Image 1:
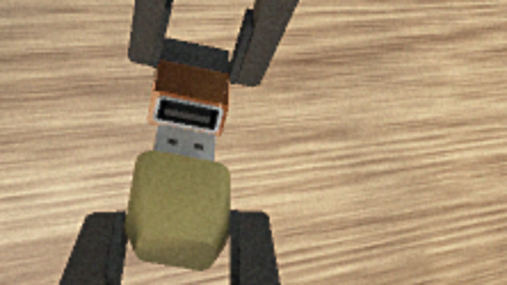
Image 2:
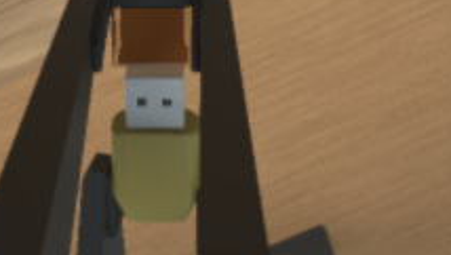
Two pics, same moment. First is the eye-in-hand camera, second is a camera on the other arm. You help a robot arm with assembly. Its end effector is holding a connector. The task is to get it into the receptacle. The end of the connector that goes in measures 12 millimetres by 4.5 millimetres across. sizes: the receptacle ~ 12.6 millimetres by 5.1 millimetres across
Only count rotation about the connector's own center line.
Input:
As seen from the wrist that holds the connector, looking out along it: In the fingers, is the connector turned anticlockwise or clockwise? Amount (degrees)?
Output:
Clockwise, 13°
